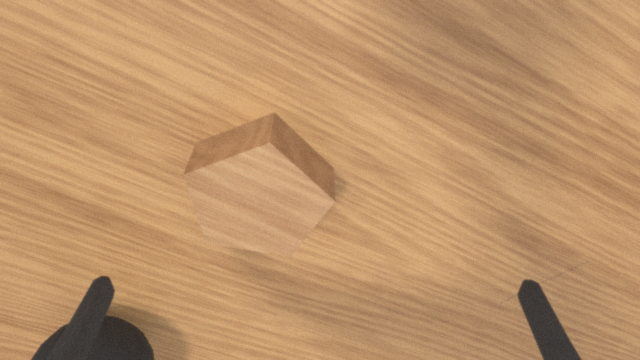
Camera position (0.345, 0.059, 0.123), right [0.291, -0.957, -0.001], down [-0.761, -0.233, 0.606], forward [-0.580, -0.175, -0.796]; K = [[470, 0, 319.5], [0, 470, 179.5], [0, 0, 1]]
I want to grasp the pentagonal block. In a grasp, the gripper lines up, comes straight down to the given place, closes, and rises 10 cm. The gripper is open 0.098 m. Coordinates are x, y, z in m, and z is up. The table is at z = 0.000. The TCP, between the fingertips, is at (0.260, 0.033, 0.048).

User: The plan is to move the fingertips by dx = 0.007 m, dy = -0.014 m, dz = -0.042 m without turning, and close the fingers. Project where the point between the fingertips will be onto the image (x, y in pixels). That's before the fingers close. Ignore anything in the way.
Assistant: (367, 173)

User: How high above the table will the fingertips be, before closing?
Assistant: 0.006 m

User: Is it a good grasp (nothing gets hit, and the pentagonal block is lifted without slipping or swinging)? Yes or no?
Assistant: No

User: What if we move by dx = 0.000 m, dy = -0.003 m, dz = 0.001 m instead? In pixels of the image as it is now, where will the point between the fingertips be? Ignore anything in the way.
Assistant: (329, 291)

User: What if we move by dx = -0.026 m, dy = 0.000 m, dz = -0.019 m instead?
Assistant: (292, 292)

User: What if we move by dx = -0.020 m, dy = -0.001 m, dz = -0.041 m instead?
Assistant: (301, 228)

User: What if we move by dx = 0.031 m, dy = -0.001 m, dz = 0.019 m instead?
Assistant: (372, 261)

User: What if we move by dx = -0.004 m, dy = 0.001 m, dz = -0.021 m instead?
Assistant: (308, 235)

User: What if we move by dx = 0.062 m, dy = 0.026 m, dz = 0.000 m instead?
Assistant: (271, 0)
